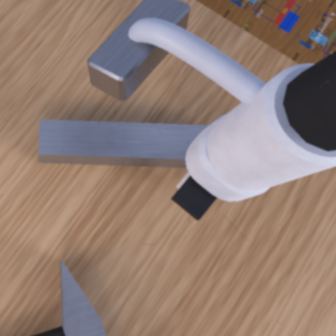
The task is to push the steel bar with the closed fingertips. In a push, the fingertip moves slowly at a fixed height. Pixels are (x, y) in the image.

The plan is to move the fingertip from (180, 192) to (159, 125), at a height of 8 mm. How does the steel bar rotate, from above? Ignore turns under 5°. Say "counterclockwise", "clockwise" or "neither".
counterclockwise
